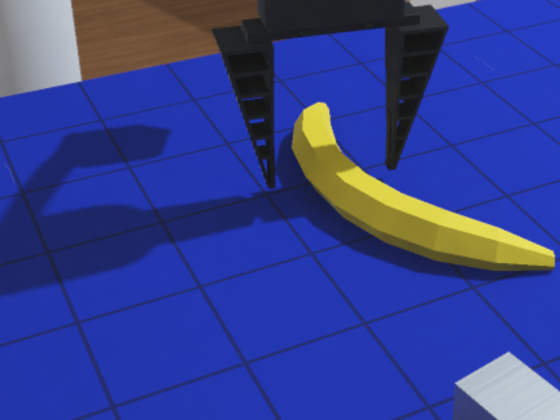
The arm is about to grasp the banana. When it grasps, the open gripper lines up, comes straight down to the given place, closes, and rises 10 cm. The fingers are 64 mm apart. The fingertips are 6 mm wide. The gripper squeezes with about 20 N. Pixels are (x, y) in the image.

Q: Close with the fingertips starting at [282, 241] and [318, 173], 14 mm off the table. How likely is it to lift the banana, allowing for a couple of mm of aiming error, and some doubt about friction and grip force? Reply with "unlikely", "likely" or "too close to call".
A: unlikely
